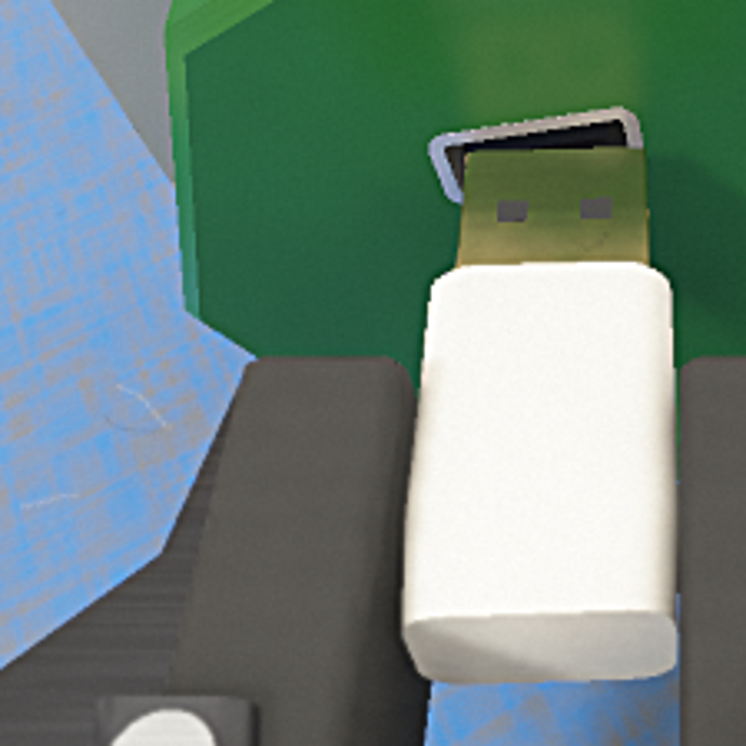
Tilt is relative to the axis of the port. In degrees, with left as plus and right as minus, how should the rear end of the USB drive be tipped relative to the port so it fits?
-3°
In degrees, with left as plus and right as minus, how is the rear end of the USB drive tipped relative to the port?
+3°
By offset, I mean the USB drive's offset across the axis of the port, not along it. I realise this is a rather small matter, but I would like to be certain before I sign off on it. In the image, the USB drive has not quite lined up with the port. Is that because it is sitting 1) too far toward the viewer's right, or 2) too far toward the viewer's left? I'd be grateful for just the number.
1
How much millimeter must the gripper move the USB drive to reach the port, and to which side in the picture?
1.3 mm to the left
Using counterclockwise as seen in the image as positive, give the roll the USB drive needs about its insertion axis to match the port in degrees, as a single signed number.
7
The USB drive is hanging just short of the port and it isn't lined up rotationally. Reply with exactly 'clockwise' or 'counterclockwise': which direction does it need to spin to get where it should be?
counterclockwise
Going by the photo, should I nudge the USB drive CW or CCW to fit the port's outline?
Nudge it 7° CCW.
